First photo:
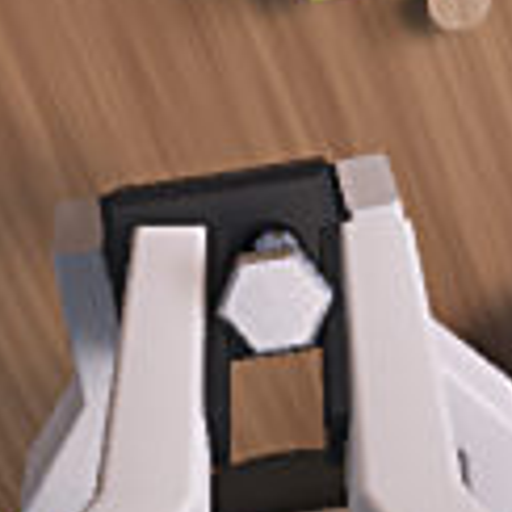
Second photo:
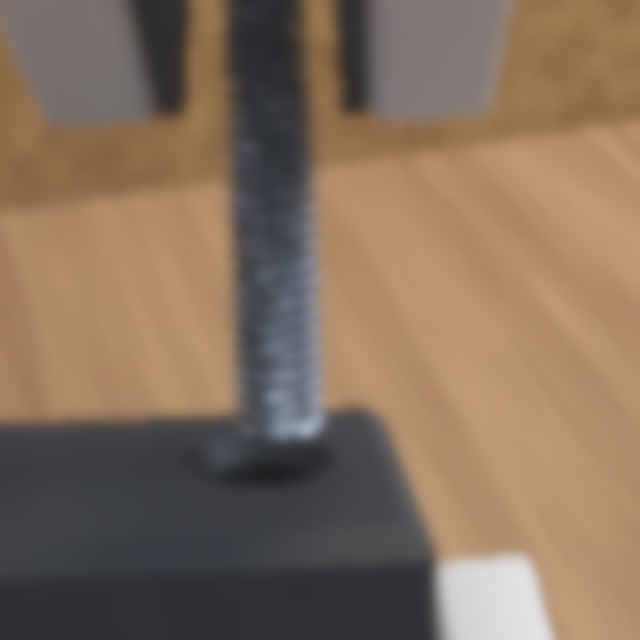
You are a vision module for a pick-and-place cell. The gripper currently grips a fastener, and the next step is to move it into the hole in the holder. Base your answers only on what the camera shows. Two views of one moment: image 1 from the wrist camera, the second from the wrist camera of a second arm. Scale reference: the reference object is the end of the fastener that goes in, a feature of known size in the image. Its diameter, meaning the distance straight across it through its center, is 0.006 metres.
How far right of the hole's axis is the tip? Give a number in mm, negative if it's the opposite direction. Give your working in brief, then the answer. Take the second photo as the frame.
Tip at (278, 424), hole at (259, 459)
Gap along the axis ≈ 2.2 mm
Pushed straight in, it lands at (279, 455)
Its miss has a component of 20.4 px right
Scale that way ≈ 15.5 px/mm
Offset = 20.4 / 15.5 = 1.3 mm
=> +1.3
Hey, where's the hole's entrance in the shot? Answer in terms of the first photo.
(266, 257)
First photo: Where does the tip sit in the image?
(276, 254)
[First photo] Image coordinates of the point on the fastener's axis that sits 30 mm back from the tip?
(275, 290)
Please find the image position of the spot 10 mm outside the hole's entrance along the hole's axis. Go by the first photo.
(266, 267)
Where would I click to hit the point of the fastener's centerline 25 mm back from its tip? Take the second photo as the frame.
(265, 38)
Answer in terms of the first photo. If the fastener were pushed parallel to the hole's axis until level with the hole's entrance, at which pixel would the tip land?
(276, 252)
